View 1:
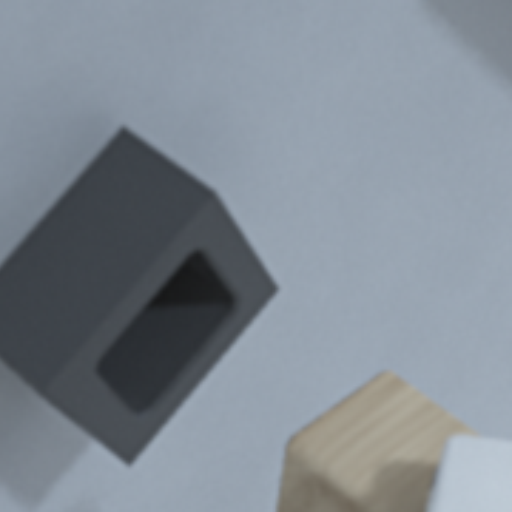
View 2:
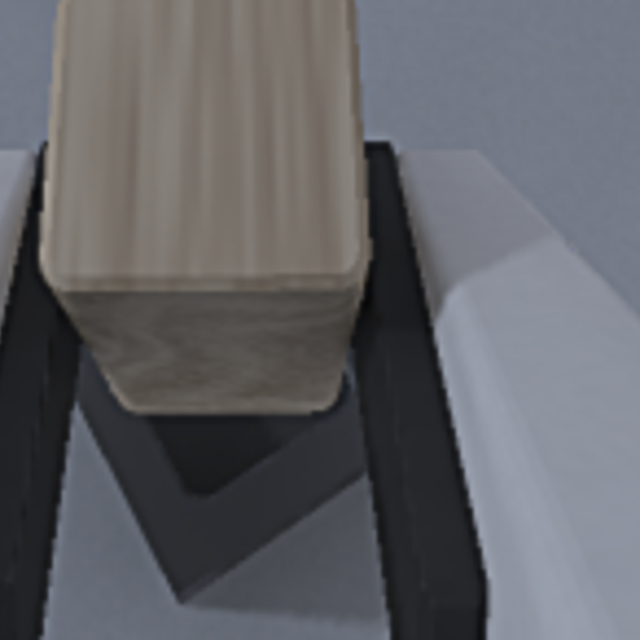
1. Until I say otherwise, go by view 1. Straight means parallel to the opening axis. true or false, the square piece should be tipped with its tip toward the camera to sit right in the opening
true

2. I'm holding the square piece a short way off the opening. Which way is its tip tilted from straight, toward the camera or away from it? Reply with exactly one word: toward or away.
away

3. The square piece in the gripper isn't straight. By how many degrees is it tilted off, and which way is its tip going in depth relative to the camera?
2°, tip away from the camera

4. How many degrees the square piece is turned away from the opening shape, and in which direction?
31° clockwise

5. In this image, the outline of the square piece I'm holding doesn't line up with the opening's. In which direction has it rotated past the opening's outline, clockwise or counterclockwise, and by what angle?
Clockwise, 31°.
